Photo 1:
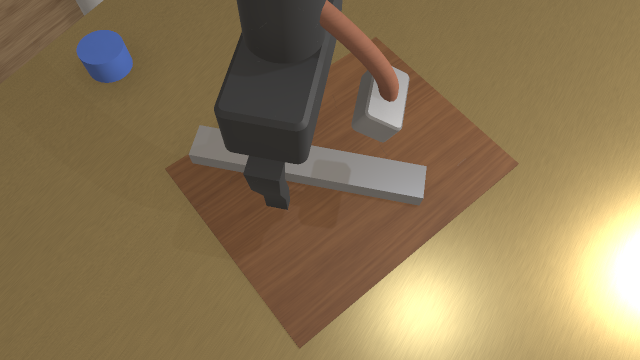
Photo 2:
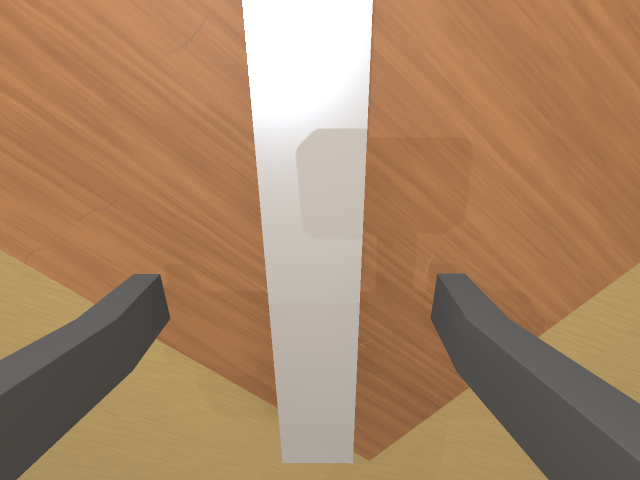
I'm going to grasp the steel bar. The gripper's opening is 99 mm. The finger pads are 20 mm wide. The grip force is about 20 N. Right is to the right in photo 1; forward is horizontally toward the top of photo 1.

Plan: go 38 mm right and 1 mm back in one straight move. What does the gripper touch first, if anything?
Nothing
